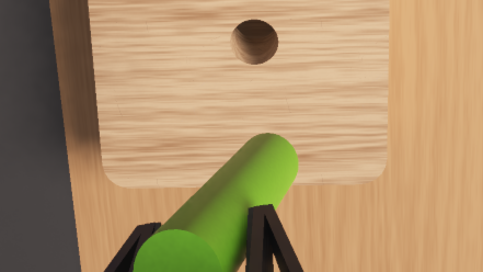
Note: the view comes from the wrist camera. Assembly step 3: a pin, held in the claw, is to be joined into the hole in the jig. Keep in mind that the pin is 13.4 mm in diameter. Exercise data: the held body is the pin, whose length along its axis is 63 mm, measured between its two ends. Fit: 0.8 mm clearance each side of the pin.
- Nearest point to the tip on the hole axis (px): (246, 158)
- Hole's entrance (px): (254, 42)
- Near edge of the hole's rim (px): (255, 19)

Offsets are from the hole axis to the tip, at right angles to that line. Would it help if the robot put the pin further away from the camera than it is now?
No

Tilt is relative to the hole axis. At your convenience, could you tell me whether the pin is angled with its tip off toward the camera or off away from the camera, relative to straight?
Away

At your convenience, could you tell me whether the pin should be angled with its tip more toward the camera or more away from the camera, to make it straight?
Toward
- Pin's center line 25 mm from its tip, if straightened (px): (267, 230)

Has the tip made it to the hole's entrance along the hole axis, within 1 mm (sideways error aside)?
No
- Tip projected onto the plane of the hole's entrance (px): (270, 45)

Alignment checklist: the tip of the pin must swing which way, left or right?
left

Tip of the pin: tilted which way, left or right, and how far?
12° to the right

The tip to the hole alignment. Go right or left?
Left
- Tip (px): (268, 163)
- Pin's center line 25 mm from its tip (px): (242, 196)
